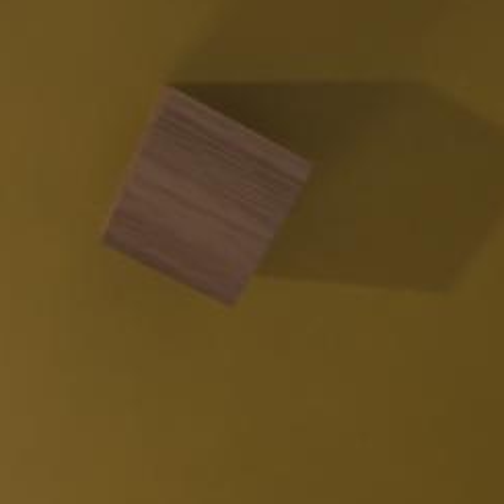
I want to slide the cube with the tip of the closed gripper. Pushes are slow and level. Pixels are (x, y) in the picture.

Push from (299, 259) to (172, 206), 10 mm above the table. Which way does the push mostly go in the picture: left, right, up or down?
left

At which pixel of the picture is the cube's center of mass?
(196, 193)

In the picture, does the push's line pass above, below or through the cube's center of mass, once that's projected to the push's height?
Below it

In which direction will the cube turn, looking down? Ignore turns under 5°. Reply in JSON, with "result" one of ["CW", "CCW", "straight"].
{"result": "CW"}
